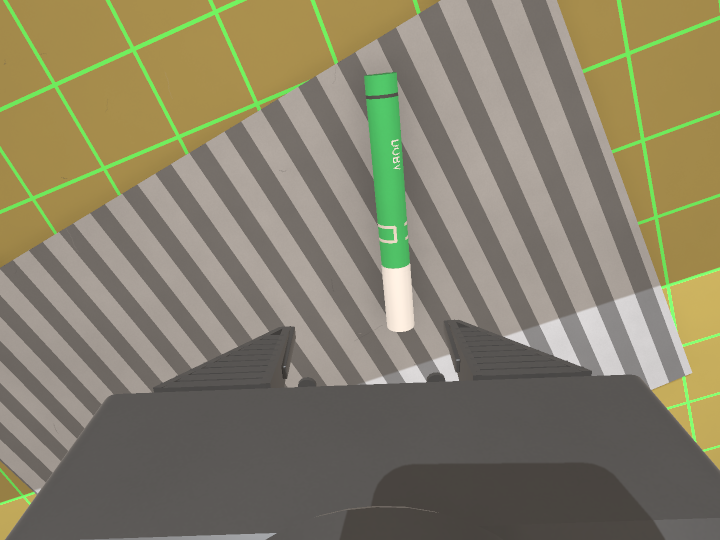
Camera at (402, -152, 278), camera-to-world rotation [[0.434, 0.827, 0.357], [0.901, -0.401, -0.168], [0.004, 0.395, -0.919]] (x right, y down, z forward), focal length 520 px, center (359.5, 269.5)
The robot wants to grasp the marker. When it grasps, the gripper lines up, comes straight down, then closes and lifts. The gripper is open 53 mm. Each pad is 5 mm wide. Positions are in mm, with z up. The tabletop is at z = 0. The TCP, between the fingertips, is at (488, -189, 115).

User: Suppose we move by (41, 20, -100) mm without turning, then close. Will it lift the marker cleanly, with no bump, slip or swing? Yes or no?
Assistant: No

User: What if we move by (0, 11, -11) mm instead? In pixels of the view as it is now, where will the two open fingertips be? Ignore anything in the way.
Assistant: (323, 306) and (465, 300)

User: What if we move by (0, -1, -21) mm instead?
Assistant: (299, 306) and (433, 300)

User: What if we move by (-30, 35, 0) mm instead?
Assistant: (346, 220) and (509, 213)

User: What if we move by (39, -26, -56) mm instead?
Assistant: (299, 356) and (406, 352)

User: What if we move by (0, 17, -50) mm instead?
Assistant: (341, 260) and (462, 255)

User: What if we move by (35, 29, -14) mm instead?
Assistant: (405, 356) and (539, 351)

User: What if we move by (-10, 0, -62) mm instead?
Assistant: (299, 247) and (414, 242)

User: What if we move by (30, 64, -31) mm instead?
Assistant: (473, 292) and (602, 287)
